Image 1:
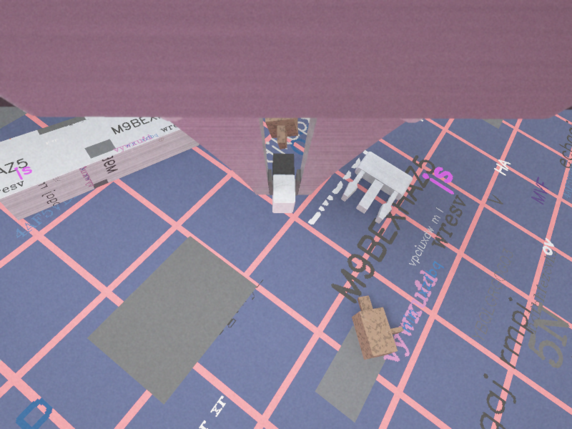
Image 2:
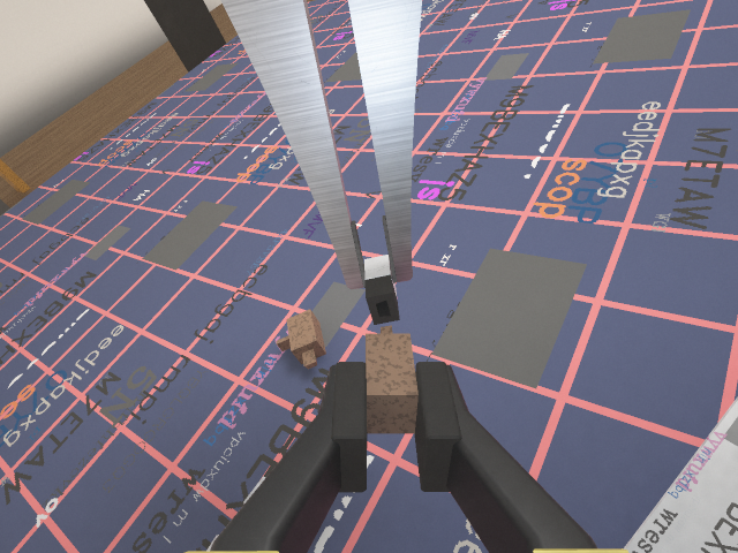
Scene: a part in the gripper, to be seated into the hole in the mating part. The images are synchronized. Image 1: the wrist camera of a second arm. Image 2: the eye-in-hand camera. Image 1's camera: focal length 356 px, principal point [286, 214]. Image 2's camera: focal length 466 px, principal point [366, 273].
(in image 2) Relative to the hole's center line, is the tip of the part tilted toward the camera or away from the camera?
away
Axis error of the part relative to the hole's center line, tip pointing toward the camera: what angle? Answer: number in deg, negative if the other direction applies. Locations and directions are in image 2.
-3
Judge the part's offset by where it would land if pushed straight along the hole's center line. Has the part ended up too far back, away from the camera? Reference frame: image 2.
Yes
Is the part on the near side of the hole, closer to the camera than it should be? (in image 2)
No
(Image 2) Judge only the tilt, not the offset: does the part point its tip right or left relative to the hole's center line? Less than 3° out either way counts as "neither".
neither
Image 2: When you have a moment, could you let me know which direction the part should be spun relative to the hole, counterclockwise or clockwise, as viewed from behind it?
Counterclockwise
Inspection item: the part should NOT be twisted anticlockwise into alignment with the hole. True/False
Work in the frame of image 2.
False
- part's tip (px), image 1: [282, 145]
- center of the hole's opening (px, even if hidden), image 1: [282, 160]
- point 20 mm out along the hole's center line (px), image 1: [282, 124]
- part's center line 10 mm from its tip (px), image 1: [282, 127]
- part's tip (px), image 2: [386, 333]
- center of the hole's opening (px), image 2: [383, 309]
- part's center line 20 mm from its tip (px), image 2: [388, 376]
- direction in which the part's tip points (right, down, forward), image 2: [-0.01, -0.54, 0.84]
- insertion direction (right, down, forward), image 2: [-0.03, -0.59, 0.81]
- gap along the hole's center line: 9.5 mm
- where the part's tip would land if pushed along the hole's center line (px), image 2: [384, 314]
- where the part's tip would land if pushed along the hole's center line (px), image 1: [282, 163]
